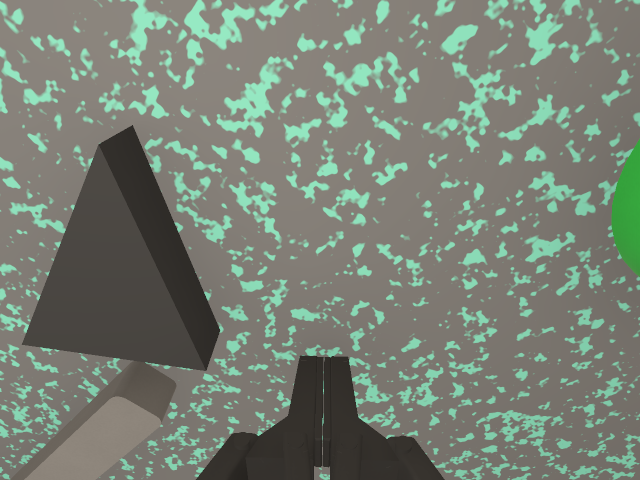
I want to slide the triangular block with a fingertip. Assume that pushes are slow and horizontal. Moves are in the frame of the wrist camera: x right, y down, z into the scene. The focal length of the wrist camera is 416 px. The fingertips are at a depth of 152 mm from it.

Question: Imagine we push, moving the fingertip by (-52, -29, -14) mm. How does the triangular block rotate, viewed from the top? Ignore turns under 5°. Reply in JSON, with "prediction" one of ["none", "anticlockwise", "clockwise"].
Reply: {"prediction": "clockwise"}
